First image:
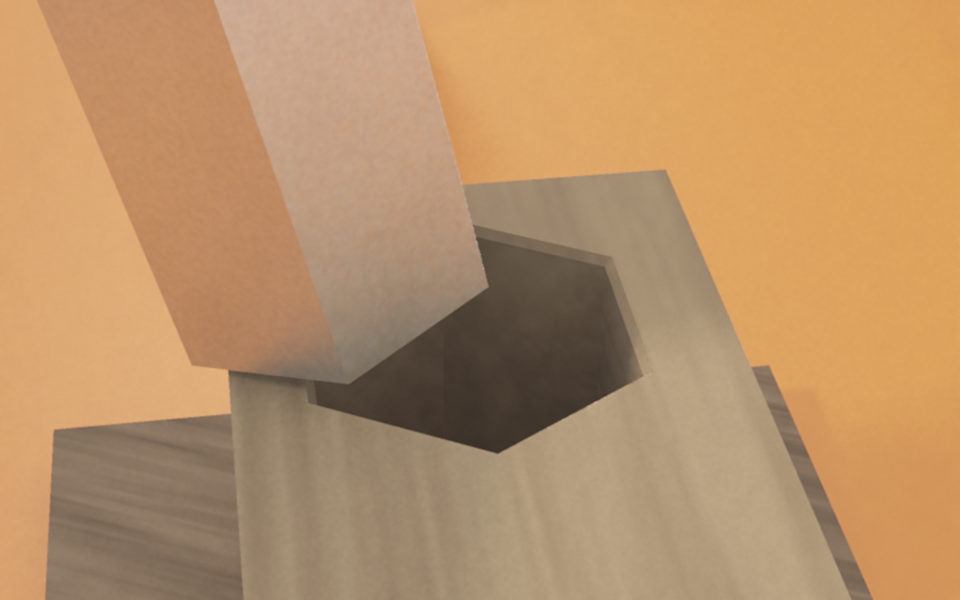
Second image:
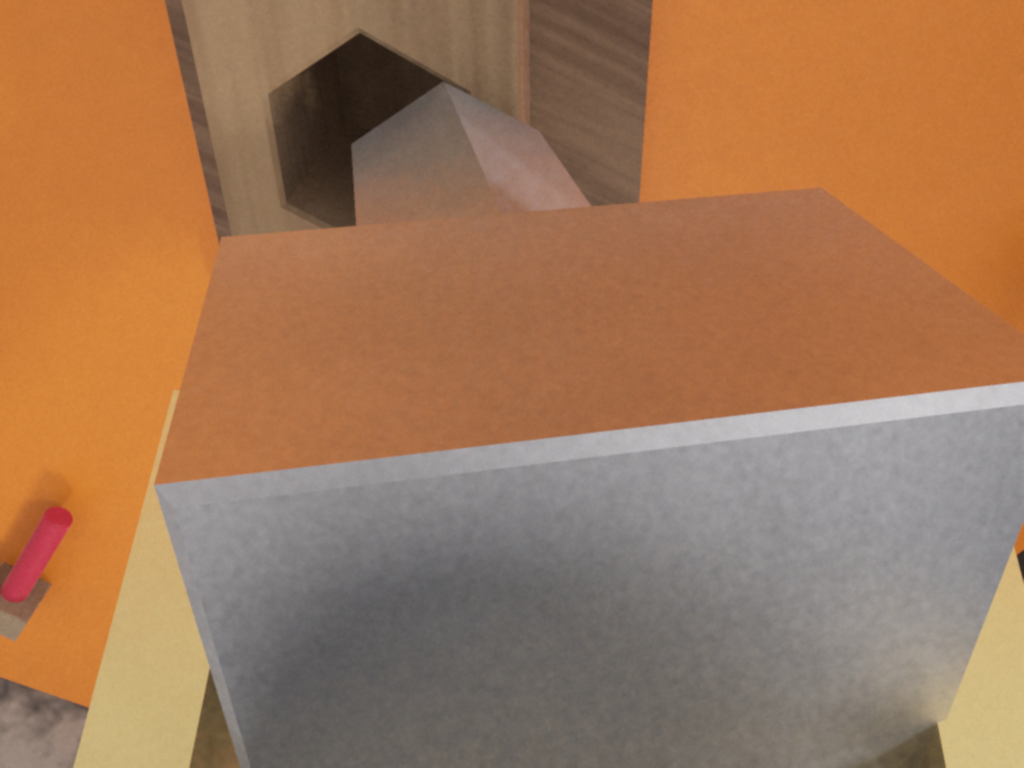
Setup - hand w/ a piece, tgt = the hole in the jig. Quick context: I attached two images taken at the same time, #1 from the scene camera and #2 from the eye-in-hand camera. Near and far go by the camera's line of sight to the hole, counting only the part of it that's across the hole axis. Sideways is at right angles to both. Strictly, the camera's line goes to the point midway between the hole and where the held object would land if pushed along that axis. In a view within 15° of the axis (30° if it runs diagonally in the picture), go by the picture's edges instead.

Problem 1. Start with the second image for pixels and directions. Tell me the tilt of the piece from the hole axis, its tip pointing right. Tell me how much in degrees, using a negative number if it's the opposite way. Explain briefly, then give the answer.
Tip at x=449, y=189
50 mm back along its center line: x=488, y=308
If it were straight, that would be at x=411, y=319
The difference has a component of 65.7 px right
At about 6.94 px/mm, that's 65.7 / 6.94 = 9.5 mm
Its tail end leans asin(9.5 / 50) = 11° that way, so its tip points left
Final answer: -11
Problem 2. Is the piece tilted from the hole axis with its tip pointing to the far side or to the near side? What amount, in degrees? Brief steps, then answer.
Tip at x=449, y=189
50 mm back along its center line: x=488, y=308
If it were straight, that would be at x=411, y=319
The difference has a component of 36.4 px to the near side
At about 6.05 px/mm, that's 36.4 / 6.05 = 6.0 mm
Its tail end leans asin(6.0 / 50) = 7° that way, so its tip points to the far side
Final answer: 7 degrees to the far side
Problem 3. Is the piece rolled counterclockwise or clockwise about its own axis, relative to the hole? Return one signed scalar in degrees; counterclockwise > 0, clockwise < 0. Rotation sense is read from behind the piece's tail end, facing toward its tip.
0
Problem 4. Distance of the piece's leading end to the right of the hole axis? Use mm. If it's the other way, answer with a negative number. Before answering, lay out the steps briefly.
Tip at x=449, y=189, hole at x=371, y=152
Gap along the axis ≈ 5.4 mm
Pushed straight in, it lands at x=452, y=179
Its miss has a component of 85.5 px right
Scale that way ≈ 5.23 px/mm
Offset = 85.5 / 5.23 = 16.3 mm
Final answer: 16.3
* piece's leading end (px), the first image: x=331, y=272
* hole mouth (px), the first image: x=468, y=326
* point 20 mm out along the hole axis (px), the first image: x=469, y=184
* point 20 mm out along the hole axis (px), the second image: x=350, y=190
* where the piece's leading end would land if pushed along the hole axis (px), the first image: x=333, y=308
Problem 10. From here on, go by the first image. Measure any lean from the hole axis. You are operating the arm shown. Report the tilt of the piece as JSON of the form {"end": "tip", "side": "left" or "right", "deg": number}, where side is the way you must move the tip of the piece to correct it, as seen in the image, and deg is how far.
{"end": "tip", "side": "left", "deg": 13}
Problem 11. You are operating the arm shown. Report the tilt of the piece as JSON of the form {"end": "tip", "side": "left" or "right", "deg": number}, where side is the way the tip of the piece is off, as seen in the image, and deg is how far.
{"end": "tip", "side": "right", "deg": 13}
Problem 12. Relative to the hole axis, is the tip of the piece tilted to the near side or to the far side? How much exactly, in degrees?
3 degrees to the far side
